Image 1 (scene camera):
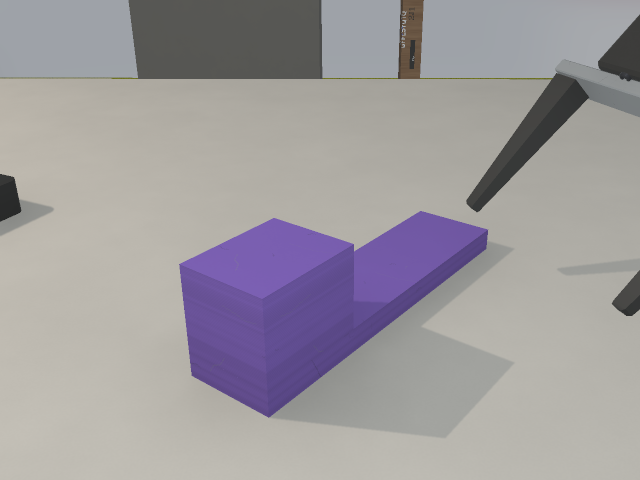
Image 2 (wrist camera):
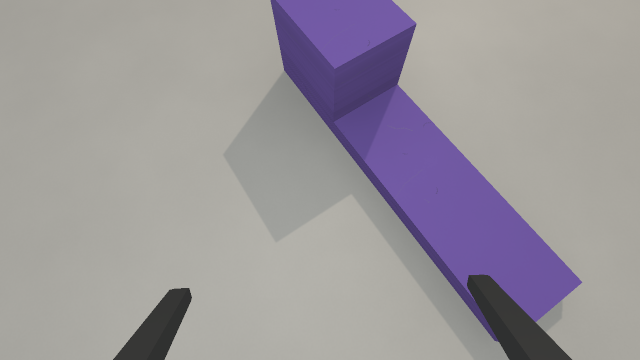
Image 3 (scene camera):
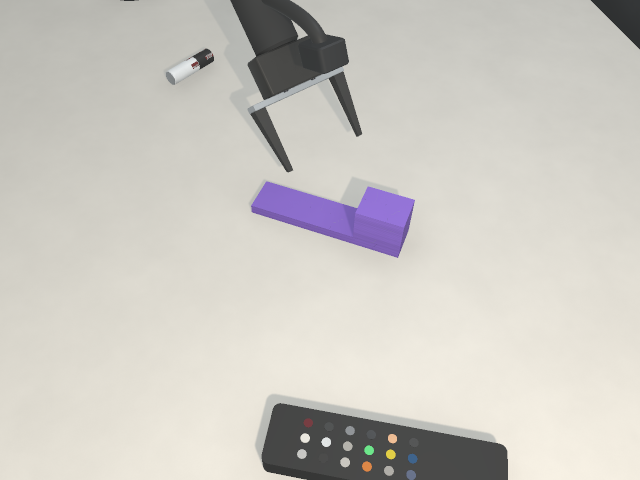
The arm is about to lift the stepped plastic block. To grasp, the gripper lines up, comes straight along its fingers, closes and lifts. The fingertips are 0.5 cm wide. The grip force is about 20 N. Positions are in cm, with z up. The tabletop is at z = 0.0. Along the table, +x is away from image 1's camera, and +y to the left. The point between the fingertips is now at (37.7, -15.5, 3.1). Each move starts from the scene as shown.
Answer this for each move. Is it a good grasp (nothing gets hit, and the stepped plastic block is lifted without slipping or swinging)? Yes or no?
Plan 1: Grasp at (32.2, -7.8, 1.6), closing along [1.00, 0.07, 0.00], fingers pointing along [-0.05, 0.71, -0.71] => No
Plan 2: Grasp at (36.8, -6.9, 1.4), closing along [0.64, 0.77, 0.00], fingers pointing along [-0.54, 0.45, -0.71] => Yes
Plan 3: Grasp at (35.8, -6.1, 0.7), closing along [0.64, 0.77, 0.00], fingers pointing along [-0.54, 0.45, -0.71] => Yes
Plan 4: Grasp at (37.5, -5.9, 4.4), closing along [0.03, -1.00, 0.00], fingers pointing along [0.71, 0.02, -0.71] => No
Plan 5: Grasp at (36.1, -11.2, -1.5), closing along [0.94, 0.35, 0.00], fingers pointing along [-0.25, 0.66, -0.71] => No
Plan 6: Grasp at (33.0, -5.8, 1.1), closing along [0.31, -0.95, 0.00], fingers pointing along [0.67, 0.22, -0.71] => No
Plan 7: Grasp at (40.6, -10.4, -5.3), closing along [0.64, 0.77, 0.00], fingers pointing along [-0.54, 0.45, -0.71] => No
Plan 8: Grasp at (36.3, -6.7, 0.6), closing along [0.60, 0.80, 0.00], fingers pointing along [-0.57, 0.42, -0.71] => Yes
